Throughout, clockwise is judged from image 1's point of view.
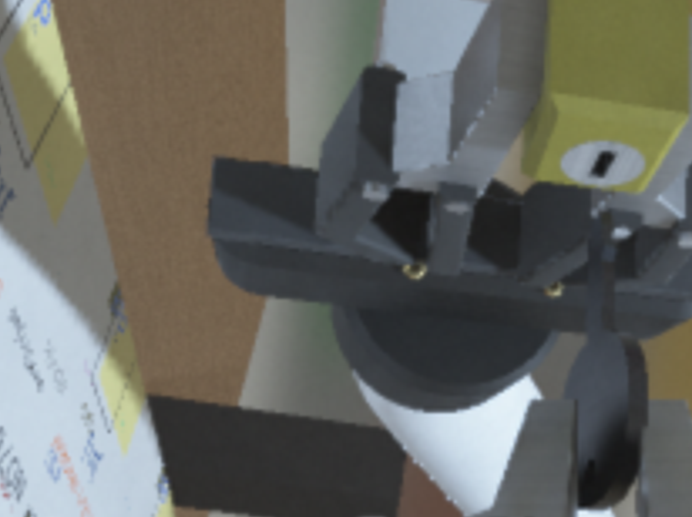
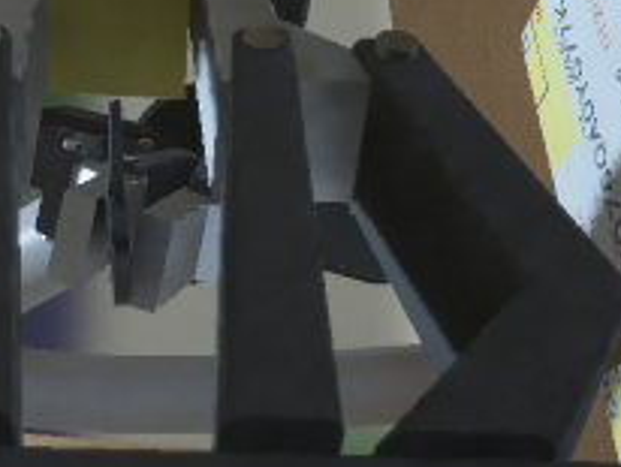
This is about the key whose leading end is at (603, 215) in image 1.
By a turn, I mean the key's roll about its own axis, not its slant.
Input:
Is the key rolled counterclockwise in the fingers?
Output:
no

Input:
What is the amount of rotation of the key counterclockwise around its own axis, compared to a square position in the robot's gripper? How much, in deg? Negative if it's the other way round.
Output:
-24
